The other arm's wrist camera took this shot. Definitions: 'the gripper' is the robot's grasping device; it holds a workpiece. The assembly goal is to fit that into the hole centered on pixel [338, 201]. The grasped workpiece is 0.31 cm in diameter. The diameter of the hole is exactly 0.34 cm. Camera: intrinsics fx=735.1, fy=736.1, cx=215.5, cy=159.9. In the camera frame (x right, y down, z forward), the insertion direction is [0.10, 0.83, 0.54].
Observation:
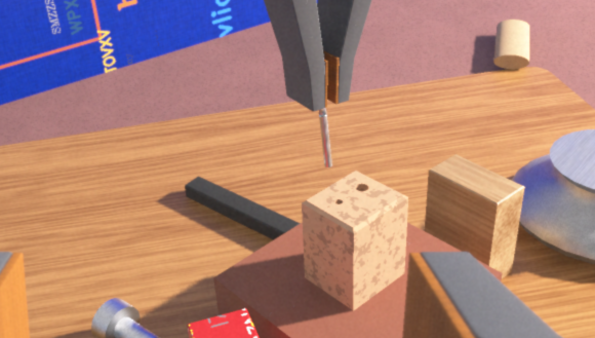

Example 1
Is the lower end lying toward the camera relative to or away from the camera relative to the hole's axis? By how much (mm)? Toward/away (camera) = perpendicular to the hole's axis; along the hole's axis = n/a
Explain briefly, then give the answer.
Lower end at (328, 166), hole at (338, 201)
Gap along the axis ≈ 20.5 mm
Pushed straight in, it lands at (329, 206)
Its miss has a component of 5.1 px toward the camera
Scale that way ≈ 1.44 px/mm
Offset = 5.1 / 1.44 = 3.5 mm
Final answer: Toward, 3.5 mm
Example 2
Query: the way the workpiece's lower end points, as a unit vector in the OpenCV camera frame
[0.17, 0.81, 0.56]
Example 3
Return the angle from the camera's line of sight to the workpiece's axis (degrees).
54°
